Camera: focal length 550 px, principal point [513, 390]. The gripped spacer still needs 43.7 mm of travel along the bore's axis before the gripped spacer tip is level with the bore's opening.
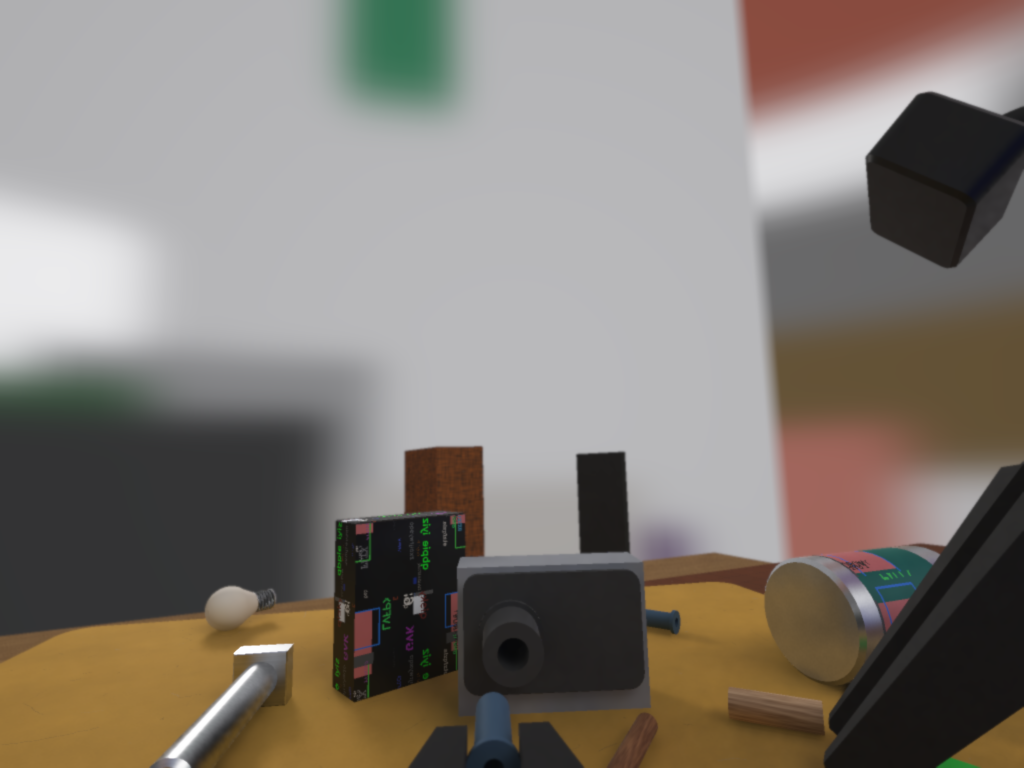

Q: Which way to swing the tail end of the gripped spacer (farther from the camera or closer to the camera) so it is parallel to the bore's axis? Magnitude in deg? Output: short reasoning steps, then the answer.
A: Tip at [492, 710]
30 mm back along its center line: [493, 763]
If it were straight, that would be at [493, 763]
The difference has a component of 0.0 px farther from the camera
At about 4.34 px/mm, that's 0.0 / 4.34 = 0.0 mm
Its tail end leans asin(0.0 / 30) = 0° that way
Answer: 0 degrees

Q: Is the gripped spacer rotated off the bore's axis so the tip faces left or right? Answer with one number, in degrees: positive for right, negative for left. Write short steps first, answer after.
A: Tip at [492, 710]
30 mm back along its center line: [493, 763]
If it were straight, that would be at [493, 763]
The difference has a component of 0.0 px left
At about 4.04 px/mm, that's 0.0 / 4.04 = 0.0 mm
Its tail end leans asin(0.0 / 30) = 0° that way
Answer: 0

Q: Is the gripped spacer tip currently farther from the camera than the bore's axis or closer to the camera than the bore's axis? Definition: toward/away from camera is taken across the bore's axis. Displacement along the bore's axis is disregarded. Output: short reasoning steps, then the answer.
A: Tip at [492, 710], bore at [513, 654]
Gap along the axis ≈ 43.7 mm
Pushed straight in, it lands at [491, 659]
Its miss has a component of 2.8 px farther from the camera
Scale that way ≈ 2.76 px/mm
Offset = 2.8 / 2.76 = 1.0 mm
Answer: farther
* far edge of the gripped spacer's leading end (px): [493, 728]
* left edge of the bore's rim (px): [497, 656]
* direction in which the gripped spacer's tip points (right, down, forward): [-0.04, 0.13, 0.99]
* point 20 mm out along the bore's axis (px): [515, 674]
